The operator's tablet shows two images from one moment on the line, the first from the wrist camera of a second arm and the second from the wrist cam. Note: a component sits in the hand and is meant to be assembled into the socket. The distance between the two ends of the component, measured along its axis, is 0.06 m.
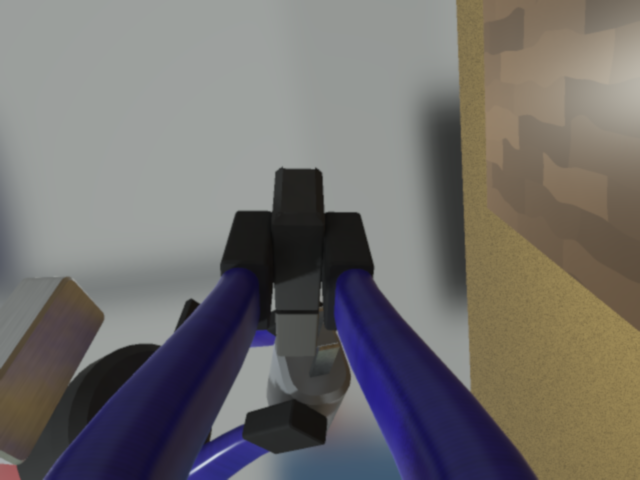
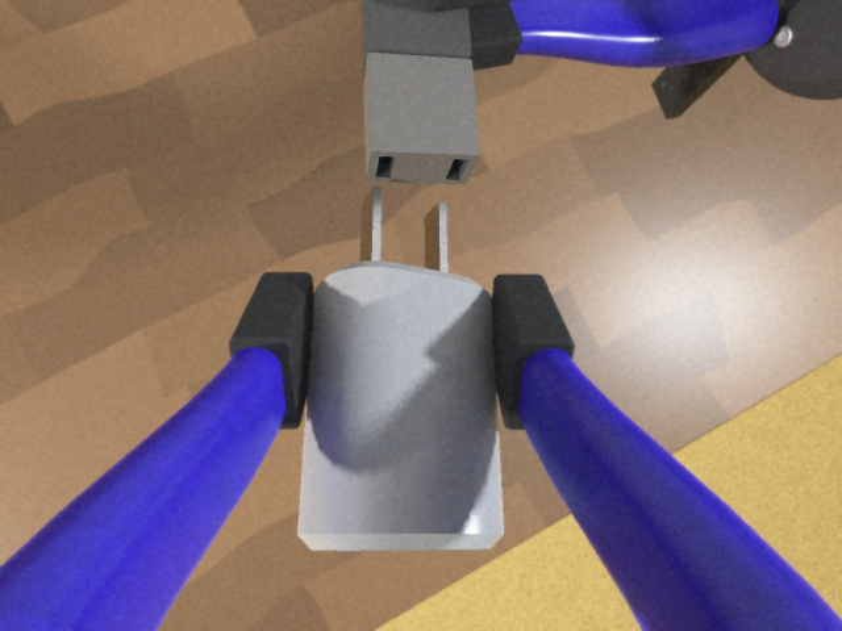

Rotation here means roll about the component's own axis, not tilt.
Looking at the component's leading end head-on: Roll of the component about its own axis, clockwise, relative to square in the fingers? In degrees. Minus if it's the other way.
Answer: -23
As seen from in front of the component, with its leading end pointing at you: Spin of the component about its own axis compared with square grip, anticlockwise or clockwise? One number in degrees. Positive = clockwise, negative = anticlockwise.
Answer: -23
